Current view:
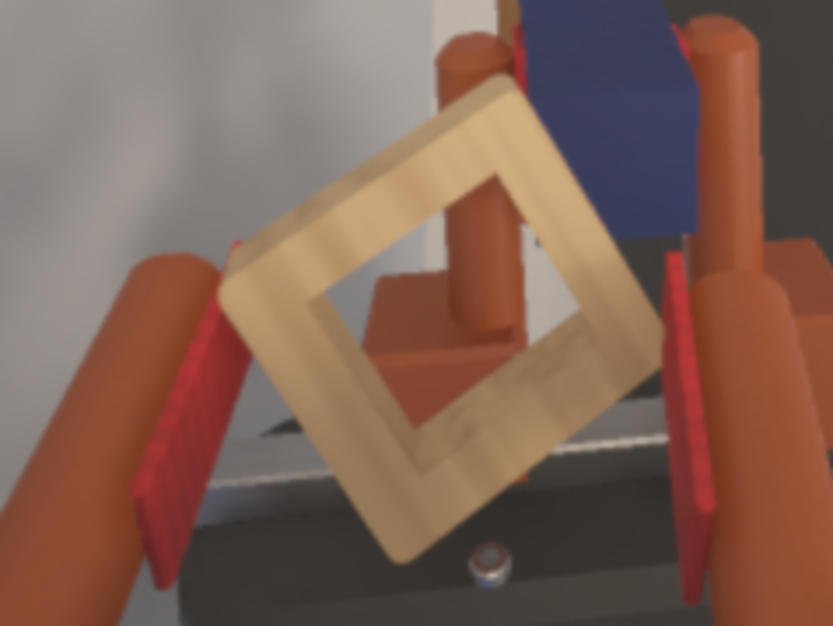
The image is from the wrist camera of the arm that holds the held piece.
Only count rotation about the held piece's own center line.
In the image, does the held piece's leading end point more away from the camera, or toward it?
away
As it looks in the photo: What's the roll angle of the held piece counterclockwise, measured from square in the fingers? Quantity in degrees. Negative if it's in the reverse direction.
32
